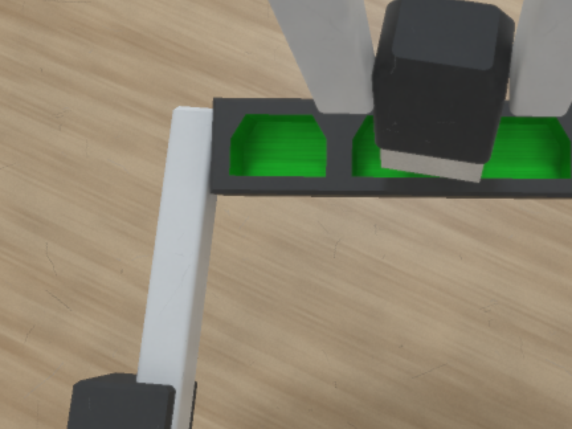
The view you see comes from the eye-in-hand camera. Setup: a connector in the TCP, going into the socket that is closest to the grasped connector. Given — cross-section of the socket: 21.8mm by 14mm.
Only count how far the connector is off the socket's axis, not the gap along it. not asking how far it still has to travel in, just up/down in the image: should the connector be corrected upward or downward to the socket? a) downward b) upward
b

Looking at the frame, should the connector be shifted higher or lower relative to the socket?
Higher

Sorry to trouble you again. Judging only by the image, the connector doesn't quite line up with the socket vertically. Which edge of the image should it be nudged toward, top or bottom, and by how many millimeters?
Top, 0.8 mm

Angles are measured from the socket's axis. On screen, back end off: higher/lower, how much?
Higher, 21°

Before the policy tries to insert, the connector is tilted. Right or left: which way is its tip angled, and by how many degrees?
Left, 2 degrees

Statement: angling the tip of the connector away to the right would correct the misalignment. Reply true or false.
true

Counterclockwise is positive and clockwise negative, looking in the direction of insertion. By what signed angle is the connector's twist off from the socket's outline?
-9°

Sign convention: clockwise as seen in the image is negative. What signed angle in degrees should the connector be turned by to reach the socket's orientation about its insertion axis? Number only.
9

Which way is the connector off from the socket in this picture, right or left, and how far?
Right, 7.7 mm
